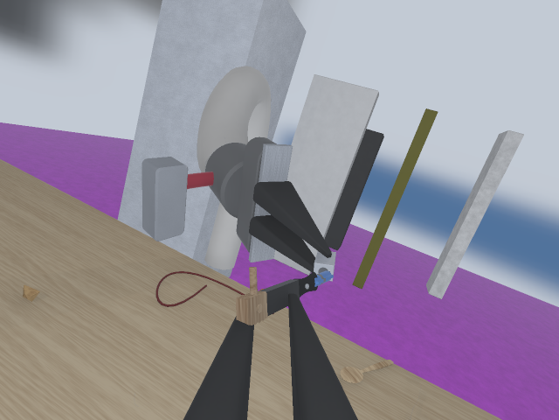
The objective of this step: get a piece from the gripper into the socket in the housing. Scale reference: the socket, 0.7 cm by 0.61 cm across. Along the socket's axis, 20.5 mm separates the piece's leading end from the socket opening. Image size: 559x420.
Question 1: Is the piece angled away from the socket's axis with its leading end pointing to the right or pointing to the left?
right

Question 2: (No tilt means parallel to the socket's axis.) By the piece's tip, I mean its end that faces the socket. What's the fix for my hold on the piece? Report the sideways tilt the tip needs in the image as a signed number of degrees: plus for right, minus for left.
-20.6°

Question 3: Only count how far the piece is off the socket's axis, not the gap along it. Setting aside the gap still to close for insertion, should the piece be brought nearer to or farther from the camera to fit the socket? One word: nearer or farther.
farther

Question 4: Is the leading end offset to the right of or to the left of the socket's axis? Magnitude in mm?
right, 2.5 mm

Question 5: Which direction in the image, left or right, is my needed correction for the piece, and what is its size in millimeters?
Left, 2.5 mm

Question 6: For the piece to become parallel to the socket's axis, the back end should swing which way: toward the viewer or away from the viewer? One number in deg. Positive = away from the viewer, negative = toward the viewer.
10.2
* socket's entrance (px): (323, 272)
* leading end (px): (327, 275)
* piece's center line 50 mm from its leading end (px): (277, 297)
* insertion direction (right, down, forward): [0.23, -0.23, 0.95]
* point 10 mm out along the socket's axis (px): (321, 279)
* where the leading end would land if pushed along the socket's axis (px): (329, 260)
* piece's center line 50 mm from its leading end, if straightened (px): (317, 333)
